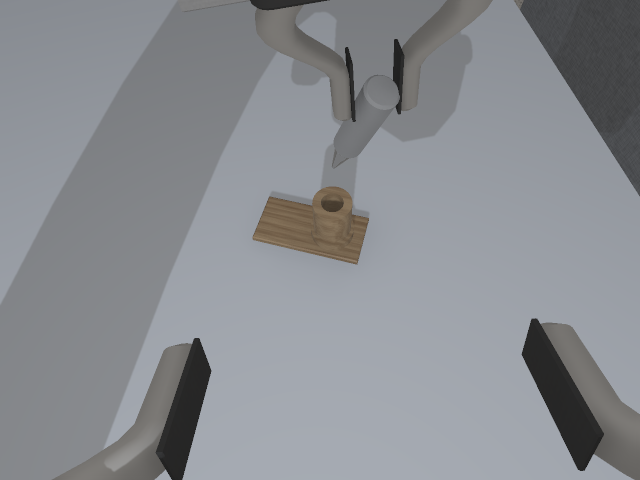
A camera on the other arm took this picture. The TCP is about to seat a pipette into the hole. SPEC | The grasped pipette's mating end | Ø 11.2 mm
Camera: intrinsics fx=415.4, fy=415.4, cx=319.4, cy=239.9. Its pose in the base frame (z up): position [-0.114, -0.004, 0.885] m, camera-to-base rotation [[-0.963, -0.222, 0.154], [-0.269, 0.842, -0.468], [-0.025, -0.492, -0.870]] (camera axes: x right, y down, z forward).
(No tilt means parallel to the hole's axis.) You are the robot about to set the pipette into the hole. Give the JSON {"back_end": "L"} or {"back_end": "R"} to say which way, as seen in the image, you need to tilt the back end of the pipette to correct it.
{"back_end": "L"}
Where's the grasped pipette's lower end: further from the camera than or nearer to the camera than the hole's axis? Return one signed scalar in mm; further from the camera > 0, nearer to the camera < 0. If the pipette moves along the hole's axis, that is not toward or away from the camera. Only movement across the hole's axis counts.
4
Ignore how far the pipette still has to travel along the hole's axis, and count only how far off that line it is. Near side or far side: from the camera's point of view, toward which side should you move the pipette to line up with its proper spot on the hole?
Near side
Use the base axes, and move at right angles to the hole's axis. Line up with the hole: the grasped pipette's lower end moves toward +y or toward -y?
+y
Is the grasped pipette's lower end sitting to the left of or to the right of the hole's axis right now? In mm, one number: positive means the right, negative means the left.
1
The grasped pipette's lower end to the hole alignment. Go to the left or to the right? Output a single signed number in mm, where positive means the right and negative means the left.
-1
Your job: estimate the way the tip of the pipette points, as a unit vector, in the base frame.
[0.31, -0.20, -0.93]
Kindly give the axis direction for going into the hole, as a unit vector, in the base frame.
[0.00, 0.00, -1.00]
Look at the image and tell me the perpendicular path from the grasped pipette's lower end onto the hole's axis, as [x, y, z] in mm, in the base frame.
[-0.3, 4.1, 0.0]
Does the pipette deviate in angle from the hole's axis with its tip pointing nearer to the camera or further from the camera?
further
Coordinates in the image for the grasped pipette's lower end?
x=333, y=166
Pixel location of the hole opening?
x=332, y=202
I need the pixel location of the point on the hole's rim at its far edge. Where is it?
x=332, y=193
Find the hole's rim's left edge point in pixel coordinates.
x=320, y=202
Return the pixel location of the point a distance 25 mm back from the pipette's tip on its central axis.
x=347, y=145
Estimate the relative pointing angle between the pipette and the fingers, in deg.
29.2
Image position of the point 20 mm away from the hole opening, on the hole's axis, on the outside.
x=332, y=180
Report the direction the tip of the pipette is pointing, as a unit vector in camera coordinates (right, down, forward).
[-0.22, 0.22, 0.95]
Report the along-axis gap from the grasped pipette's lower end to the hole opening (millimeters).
27
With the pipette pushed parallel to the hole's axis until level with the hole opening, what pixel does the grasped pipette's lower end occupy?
x=333, y=196
